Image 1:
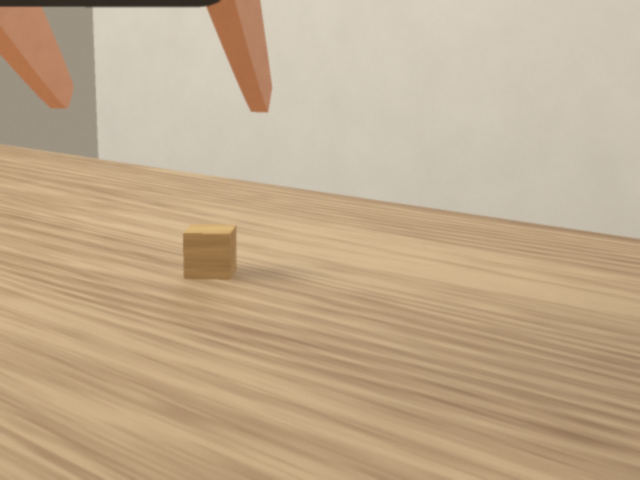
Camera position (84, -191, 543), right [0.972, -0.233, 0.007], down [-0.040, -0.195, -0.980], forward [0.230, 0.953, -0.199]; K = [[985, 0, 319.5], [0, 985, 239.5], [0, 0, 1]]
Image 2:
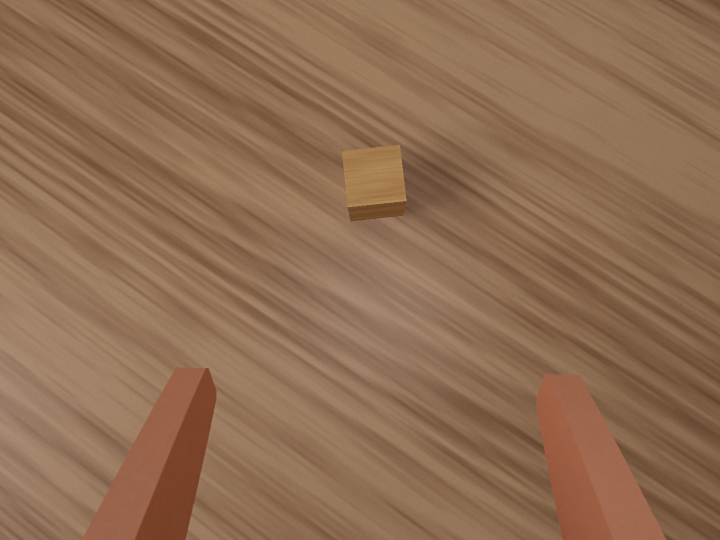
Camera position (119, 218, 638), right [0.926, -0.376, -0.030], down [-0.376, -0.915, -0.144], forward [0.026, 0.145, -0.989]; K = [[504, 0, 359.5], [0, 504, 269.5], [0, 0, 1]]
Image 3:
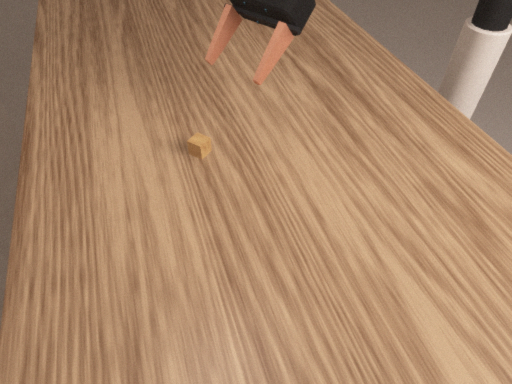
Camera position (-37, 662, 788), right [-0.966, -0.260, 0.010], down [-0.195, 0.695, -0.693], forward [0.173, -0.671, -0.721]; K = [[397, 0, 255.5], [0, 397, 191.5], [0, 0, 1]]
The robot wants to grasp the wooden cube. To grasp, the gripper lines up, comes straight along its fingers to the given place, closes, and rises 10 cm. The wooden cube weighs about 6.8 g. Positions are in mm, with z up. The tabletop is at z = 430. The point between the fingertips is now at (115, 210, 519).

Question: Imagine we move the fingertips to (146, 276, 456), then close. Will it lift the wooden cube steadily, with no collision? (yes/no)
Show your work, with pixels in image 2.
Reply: Open fingertips: (282, 169) and (485, 170)
Their height above the table: 26 mm
Way in: clear.
The fingers overlap it by 1 mm from their tips.
They meet a corner or a slope.
That's too steep for friction to hold.
Answer: no
